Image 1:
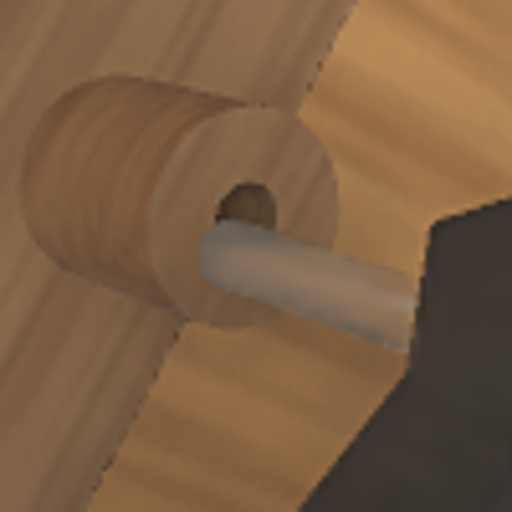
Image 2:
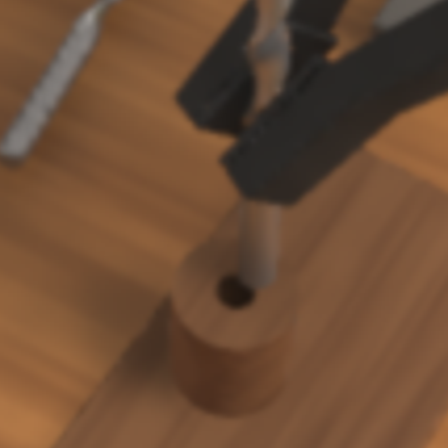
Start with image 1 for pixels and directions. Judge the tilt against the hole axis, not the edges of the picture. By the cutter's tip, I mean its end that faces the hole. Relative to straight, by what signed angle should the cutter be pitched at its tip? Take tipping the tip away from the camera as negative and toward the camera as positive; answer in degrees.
-2.0°
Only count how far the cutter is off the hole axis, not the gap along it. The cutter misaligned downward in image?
Yes
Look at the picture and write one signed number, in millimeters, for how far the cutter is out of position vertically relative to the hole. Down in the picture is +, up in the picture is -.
+3.1 mm
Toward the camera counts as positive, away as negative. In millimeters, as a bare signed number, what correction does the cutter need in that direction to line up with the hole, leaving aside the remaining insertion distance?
-2.0
